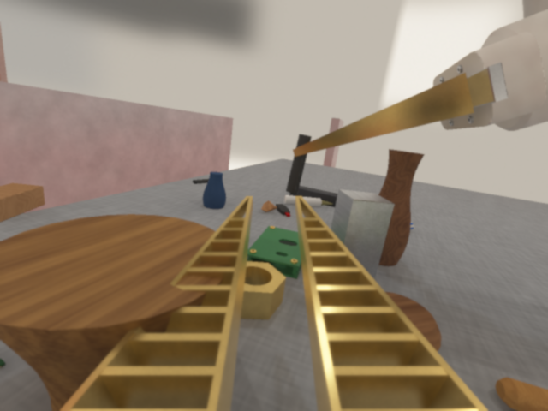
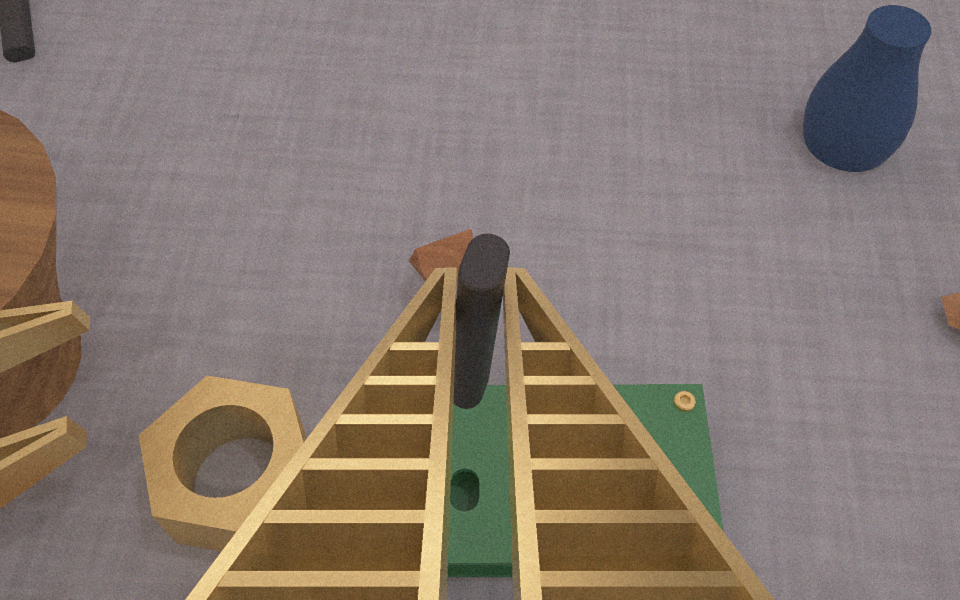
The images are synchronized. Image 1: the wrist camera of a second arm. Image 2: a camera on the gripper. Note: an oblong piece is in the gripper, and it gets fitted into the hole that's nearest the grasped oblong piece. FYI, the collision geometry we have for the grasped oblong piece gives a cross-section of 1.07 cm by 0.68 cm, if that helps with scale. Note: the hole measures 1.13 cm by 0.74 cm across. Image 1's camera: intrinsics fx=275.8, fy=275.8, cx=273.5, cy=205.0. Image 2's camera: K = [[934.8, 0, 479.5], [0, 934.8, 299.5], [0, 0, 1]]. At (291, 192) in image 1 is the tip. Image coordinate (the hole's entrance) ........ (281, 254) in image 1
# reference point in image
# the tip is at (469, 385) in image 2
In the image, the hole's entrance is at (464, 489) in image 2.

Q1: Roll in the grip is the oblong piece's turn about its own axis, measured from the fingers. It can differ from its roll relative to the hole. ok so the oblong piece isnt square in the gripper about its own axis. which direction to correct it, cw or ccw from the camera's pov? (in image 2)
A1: ccw
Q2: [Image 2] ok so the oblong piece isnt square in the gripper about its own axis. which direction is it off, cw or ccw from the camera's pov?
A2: cw
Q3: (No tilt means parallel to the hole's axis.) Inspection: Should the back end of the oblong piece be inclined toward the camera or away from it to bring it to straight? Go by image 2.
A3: The back end should be inclined 4° away from the camera.
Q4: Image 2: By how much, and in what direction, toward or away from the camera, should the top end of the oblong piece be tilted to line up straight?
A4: 4° away from the camera
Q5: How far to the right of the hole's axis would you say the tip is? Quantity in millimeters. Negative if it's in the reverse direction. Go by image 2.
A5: 2
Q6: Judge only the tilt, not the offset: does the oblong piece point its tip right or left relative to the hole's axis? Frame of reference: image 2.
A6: left
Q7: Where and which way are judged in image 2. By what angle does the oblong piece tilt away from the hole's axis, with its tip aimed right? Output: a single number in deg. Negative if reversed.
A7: -4
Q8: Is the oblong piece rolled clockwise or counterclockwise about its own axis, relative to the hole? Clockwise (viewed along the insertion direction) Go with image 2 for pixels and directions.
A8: clockwise
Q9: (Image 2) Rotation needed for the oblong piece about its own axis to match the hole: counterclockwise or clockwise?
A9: counterclockwise
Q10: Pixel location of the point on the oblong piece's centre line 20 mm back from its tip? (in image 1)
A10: (297, 169)
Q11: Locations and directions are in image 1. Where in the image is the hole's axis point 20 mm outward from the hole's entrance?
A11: (284, 233)
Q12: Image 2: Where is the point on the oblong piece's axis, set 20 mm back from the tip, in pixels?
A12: (474, 341)
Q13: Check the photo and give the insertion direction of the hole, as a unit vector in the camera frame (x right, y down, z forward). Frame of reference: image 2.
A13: [0.01, 0.54, 0.84]
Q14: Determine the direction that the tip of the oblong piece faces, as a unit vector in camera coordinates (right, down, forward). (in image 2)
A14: [-0.06, 0.48, 0.88]
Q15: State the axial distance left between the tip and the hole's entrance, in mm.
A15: 56
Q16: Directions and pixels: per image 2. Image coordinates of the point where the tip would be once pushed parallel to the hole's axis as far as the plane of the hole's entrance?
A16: (473, 489)
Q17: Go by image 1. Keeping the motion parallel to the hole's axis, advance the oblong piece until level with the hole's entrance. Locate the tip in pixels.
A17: (282, 253)
